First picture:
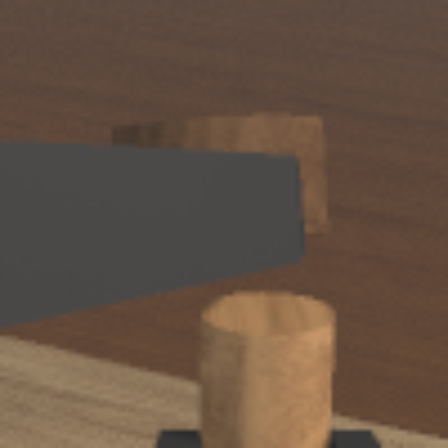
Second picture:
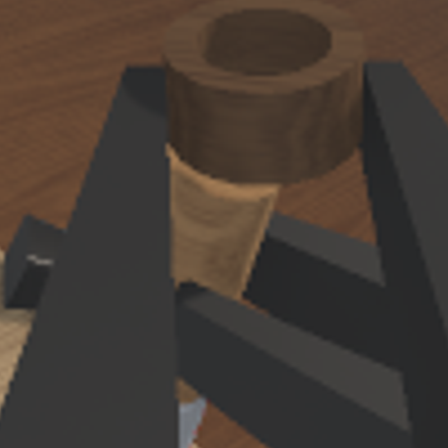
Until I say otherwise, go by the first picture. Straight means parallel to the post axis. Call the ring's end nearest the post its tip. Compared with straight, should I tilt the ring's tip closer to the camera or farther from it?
Farther from the camera.

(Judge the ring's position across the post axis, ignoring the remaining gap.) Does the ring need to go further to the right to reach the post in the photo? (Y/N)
Y

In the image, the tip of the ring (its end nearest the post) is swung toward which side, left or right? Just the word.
right

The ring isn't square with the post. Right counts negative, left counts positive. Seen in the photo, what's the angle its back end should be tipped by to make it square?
-4°

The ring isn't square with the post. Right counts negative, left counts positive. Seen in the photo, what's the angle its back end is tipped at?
4°

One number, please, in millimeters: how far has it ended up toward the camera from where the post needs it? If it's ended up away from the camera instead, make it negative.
+5 mm

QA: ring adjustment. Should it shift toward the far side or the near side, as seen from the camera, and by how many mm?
Far side, 5 mm

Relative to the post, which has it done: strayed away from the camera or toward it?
toward
